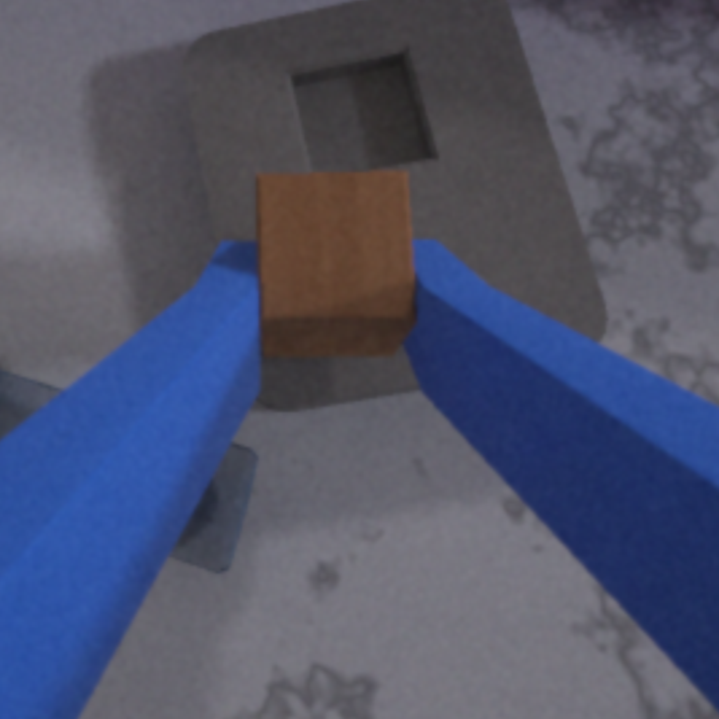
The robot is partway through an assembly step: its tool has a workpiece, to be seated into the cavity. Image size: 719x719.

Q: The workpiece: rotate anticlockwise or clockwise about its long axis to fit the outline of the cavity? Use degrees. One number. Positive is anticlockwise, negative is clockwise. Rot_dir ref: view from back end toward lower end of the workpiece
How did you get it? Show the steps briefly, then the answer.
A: Across its lower end, its midline runs from (266, 295) to (384, 294)
Matched to the cavity, that would run from (268, 305) to (383, 284)
So it's rolled about 10° clockwise
Answer: 10
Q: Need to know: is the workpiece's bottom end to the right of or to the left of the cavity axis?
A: Left
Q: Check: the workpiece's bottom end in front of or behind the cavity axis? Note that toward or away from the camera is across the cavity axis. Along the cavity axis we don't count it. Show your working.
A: Lower end at (325, 295), cavity at (359, 114)
Gap along the axis ≈ 6.3 mm
Pushed straight in, it lands at (324, 303)
Its miss has a component of 192.6 px toward the viewer
Scale that way ≈ 7.03 px/mm
Offset = 192.6 / 7.03 = 27.4 mm
Answer: In front
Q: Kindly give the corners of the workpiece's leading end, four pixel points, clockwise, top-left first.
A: (265, 239), (381, 238), (388, 353), (268, 353)
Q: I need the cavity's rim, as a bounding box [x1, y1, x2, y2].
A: [290, 50, 432, 179]
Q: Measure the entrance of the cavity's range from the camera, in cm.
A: 14.7 cm
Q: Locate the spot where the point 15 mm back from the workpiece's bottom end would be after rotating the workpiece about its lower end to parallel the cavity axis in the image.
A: (328, 270)
